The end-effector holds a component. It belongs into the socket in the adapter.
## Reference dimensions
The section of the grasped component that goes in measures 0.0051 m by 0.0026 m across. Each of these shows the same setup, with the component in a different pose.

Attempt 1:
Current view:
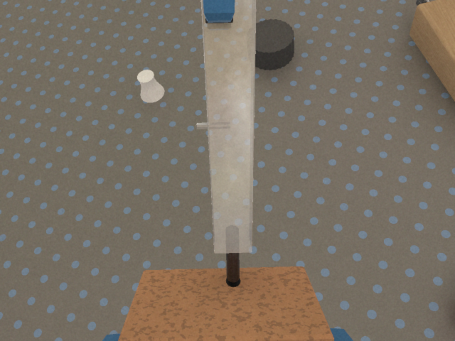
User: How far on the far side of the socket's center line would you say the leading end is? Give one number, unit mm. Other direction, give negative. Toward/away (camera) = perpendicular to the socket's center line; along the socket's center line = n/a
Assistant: 0

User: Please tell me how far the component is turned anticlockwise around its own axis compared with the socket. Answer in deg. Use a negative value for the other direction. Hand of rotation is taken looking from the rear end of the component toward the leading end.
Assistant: 0

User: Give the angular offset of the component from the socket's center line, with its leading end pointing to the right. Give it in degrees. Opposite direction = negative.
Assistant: 0

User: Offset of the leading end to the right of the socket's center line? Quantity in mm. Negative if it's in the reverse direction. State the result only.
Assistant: 0
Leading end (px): (233, 276)
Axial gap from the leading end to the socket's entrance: 1 mm

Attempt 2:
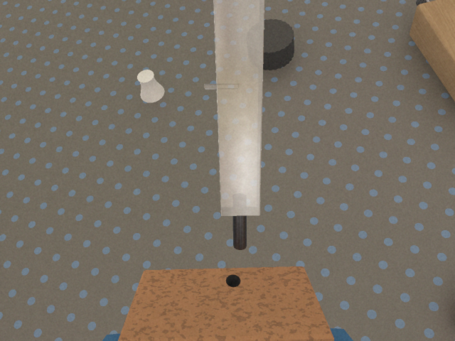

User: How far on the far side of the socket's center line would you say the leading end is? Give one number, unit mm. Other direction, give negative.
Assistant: -2

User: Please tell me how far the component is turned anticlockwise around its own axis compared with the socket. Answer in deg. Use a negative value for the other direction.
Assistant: 0

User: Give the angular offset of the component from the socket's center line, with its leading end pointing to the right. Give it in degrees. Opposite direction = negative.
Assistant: 0

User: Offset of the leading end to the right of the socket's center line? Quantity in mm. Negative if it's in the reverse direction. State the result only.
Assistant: +1
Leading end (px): (239, 246)
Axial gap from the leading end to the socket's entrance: 8 mm

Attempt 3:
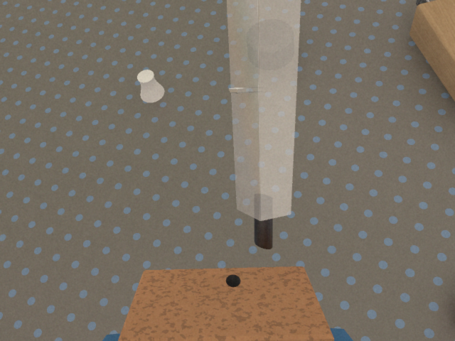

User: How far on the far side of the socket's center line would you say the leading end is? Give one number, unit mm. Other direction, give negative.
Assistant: +1

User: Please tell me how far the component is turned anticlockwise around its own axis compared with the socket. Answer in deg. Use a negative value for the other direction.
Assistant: +29

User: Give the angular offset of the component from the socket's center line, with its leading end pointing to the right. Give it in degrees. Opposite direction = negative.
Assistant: 0

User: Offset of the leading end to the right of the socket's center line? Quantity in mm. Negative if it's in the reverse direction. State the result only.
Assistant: +6
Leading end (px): (263, 245)
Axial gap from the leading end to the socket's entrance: 7 mm

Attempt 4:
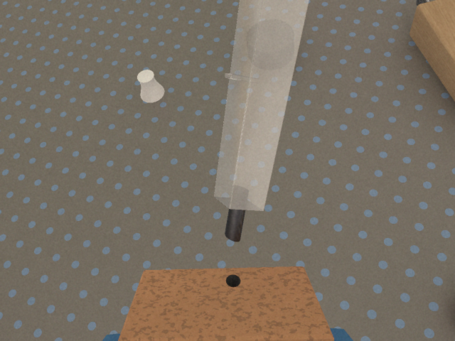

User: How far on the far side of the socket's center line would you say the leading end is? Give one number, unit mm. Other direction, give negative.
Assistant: 0

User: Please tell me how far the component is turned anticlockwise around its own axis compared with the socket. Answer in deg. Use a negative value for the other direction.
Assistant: +21

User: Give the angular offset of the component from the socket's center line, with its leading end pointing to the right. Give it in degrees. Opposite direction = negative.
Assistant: -10

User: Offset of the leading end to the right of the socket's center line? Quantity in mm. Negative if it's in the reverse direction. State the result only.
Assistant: 0
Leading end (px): (232, 237)
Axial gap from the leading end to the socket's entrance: 9 mm

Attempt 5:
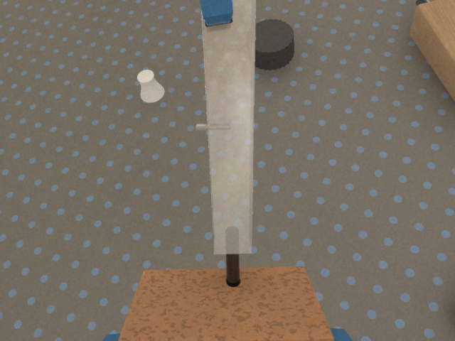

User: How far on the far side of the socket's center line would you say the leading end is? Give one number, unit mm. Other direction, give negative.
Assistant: 0

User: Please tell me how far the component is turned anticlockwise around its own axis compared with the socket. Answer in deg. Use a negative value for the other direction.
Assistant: 0

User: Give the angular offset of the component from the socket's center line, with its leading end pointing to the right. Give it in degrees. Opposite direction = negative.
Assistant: 0

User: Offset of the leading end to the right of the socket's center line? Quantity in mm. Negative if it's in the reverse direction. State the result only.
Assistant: 0
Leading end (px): (233, 277)
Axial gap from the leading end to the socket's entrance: 1 mm

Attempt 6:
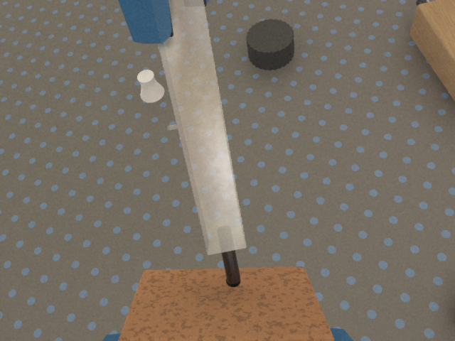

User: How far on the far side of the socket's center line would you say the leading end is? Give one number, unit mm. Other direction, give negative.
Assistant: -4

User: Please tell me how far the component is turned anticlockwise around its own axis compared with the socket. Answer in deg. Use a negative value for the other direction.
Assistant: 0

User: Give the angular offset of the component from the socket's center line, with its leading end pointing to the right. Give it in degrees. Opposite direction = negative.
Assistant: +10

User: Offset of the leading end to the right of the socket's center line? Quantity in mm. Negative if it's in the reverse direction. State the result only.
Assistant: 0
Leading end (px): (233, 279)
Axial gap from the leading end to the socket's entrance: 2 mm

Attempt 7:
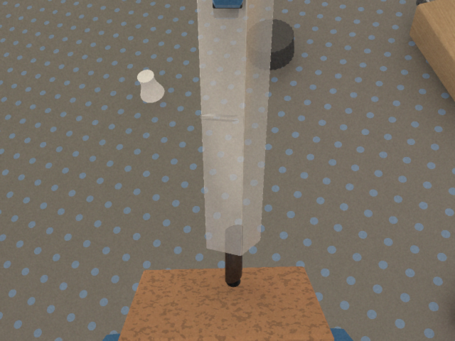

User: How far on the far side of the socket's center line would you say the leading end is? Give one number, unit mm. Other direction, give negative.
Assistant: -4

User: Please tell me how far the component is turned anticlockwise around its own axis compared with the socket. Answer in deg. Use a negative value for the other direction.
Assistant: -29

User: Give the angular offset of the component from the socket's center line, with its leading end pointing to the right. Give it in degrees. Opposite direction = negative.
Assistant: -2

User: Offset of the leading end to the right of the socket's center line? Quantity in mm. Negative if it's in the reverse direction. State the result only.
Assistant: 0
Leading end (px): (233, 278)
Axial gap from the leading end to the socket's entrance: 2 mm

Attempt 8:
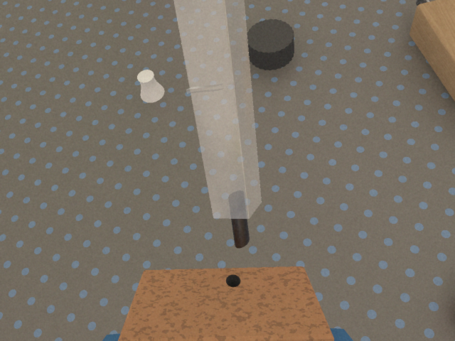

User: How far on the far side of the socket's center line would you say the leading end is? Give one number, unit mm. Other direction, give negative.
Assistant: 0

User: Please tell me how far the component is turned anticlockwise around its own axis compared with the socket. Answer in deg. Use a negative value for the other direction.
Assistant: -21

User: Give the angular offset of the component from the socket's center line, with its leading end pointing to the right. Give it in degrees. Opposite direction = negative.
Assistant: +6

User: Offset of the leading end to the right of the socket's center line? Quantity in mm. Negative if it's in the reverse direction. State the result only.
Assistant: +2
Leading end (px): (242, 242)
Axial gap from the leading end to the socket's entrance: 8 mm
